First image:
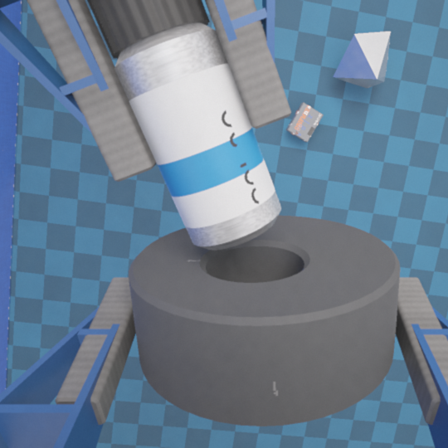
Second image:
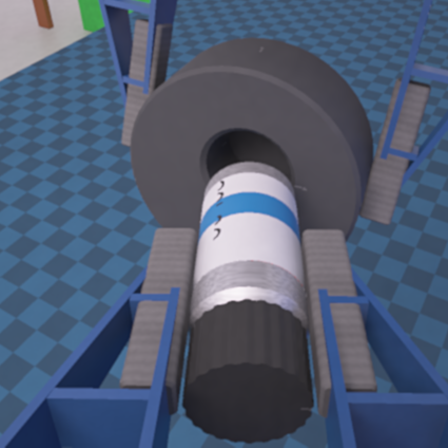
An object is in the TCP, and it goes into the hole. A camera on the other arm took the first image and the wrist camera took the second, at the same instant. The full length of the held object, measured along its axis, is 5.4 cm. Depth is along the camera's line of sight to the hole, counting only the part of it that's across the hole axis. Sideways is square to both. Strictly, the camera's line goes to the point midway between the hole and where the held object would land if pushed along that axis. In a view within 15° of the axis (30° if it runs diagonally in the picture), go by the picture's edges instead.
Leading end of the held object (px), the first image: (239, 231)
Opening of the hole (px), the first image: (254, 258)
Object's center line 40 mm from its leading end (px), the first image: (165, 49)
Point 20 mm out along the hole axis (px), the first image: (251, 169)
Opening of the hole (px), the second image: (246, 173)
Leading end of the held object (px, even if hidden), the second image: (249, 195)
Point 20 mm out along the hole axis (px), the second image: (215, 220)
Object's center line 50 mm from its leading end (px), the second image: (248, 383)
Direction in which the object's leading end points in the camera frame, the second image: [0.02, -0.53, 0.85]
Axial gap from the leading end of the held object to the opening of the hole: 6 mm
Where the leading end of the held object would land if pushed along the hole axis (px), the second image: (257, 182)
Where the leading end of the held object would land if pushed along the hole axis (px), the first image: (241, 256)

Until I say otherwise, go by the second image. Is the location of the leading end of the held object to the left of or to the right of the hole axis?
Right

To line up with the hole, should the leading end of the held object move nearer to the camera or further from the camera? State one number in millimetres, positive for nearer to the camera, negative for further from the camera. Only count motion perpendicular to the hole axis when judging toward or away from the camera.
0

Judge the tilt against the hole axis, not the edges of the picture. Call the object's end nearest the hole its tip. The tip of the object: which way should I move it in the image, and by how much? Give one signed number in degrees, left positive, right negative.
-17°

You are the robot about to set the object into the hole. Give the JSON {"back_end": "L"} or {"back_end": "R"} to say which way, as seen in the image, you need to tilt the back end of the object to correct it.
{"back_end": "L"}

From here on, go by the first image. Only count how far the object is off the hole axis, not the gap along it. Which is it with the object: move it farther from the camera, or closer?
Move it closer to the camera, 2 mm.

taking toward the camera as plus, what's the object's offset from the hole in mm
-2 mm
